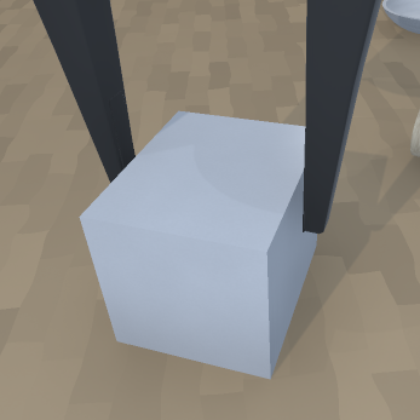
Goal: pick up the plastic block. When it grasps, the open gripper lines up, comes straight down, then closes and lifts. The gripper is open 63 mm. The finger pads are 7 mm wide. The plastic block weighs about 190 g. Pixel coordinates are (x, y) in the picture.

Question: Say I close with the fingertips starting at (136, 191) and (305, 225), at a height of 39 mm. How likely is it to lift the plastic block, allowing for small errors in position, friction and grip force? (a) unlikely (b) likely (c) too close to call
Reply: b
